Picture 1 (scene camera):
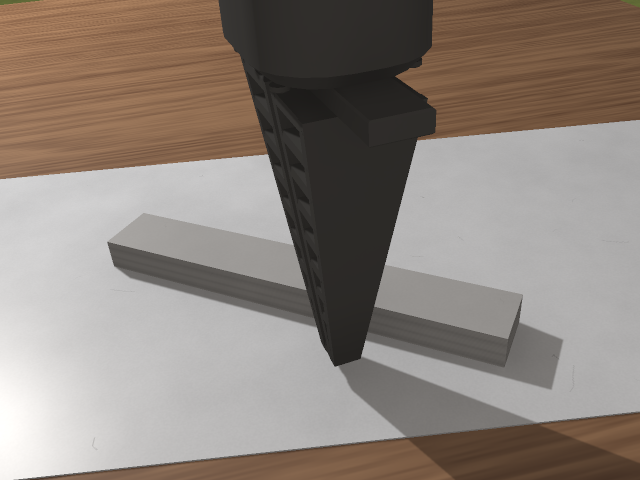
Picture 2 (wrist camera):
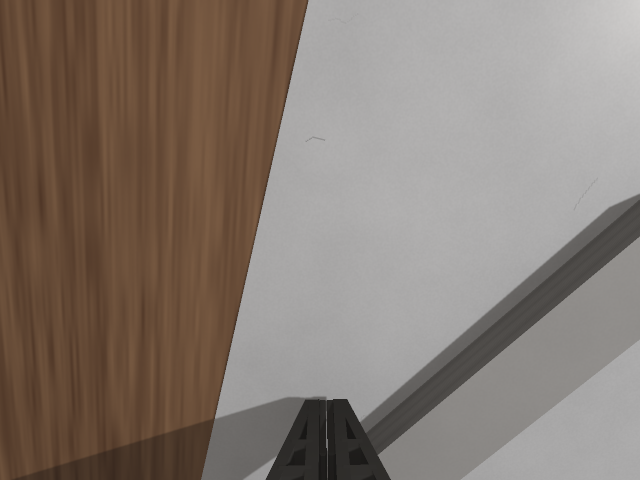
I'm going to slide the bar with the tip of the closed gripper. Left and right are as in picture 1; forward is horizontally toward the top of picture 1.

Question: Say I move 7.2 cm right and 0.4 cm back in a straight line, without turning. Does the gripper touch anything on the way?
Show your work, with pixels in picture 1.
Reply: Path of the gripper's tip: (340, 350) to (554, 349)
Height above the table: 0.6 cm to 0.6 cm
After 2.5 cm, a finger hits the bar at (418, 317).
Answer: Yes.
